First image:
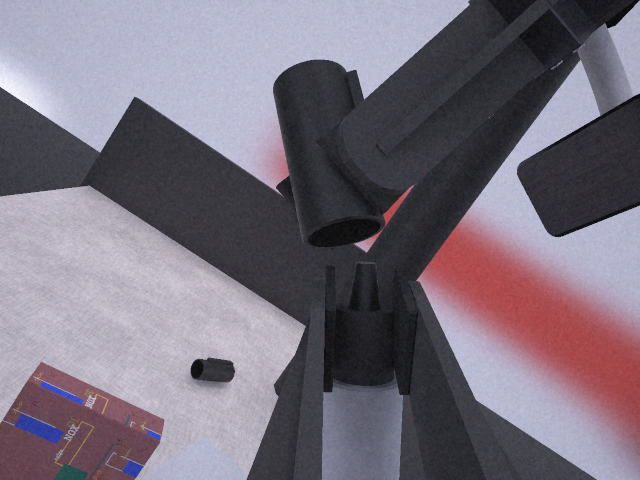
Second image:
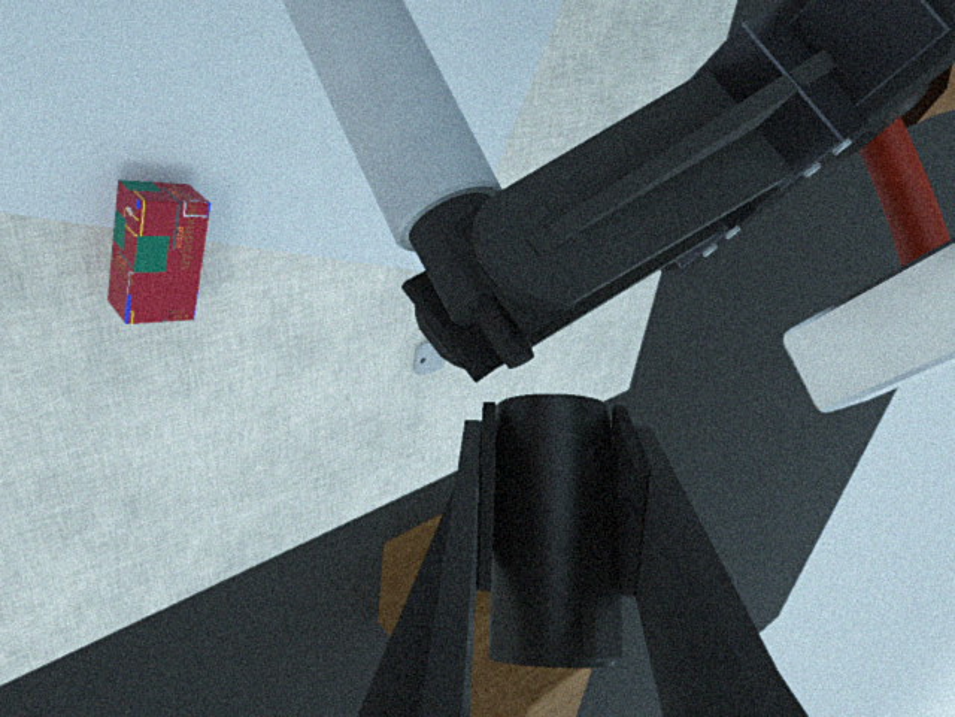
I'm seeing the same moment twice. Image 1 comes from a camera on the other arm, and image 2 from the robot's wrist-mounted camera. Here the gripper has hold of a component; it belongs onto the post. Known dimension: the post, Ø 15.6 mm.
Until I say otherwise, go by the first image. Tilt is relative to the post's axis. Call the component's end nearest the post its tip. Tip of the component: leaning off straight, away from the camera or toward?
Toward

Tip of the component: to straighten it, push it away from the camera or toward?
Away

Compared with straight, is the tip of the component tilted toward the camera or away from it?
The tip is tilted 23° toward the camera.

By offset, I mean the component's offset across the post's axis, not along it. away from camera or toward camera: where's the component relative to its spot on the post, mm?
toward camera, 7.0 mm

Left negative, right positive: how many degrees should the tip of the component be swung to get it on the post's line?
-14°

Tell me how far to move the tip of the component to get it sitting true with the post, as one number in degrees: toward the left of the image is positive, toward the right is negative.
14°

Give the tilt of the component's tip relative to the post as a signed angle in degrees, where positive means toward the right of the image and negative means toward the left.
+14°

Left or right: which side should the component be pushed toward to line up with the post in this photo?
right

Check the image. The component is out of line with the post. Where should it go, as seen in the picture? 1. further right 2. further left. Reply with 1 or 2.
1
